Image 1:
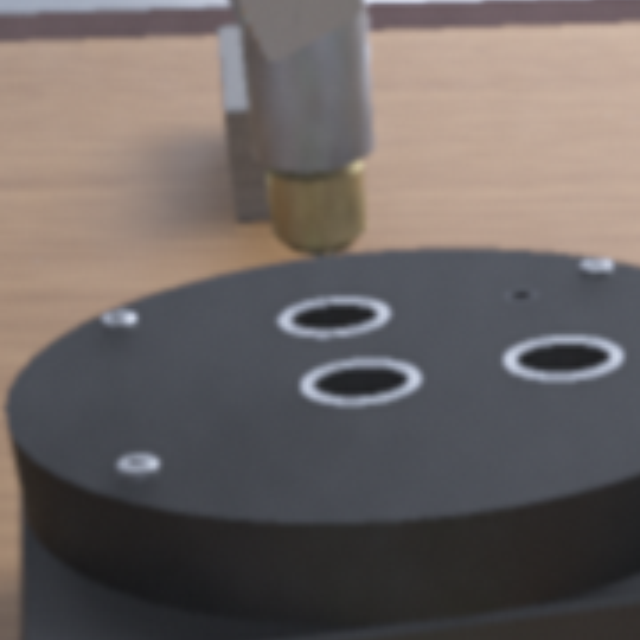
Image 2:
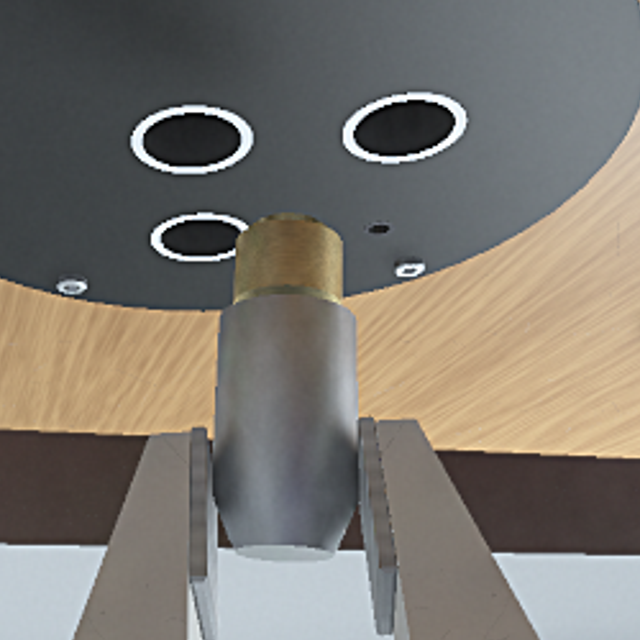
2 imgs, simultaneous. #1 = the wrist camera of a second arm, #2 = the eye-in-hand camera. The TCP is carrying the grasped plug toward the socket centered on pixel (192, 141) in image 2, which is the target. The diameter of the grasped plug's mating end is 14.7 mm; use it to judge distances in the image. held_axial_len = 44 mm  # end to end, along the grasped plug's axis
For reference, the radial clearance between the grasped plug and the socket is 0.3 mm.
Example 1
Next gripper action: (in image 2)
Tilt the grasped plug's back end 5° right, pivoting on its leading end. Move the grasped plug 13.3 mm left and 2.7 mm farther from the camera. Then guide it straight in.
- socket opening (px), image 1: (361, 381)
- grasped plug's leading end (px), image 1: (320, 242)
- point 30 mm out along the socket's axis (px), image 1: (343, 180)
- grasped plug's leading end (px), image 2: (288, 230)
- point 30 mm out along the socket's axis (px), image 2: (198, 323)
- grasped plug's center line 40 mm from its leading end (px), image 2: (284, 517)
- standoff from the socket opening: 17.7 mm
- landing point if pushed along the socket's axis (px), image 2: (279, 125)
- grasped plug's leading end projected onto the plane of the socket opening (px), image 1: (331, 355)
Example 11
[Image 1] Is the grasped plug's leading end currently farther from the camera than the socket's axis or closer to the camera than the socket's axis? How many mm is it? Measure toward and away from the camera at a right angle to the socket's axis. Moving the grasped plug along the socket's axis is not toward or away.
farther, 12.9 mm
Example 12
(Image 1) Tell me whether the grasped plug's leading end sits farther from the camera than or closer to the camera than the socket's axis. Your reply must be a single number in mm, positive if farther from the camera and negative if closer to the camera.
12.9
